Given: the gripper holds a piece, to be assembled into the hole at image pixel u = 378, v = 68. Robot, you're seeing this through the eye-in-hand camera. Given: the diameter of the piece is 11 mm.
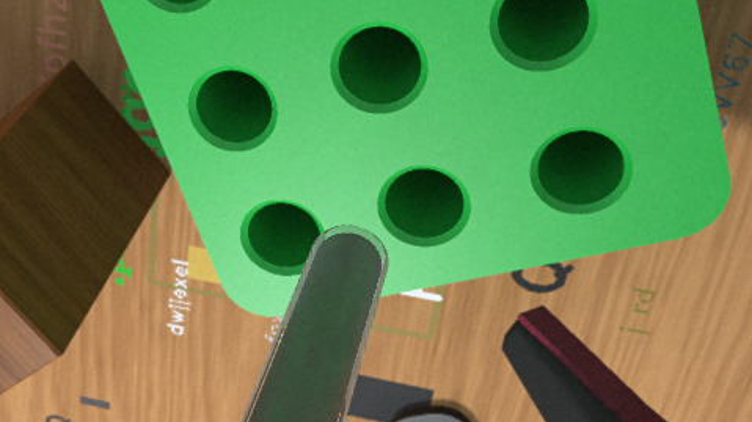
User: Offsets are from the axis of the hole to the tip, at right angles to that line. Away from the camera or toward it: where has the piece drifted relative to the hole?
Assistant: Away from it
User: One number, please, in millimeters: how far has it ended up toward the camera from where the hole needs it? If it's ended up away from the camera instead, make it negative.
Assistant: -12 mm
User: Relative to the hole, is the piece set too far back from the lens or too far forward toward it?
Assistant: Too far back from the lens, 12 mm.
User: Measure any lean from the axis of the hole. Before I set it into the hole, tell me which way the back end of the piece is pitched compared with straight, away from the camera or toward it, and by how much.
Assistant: Toward the camera by 3°
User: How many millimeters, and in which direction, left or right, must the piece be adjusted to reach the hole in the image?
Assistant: 4 mm, left
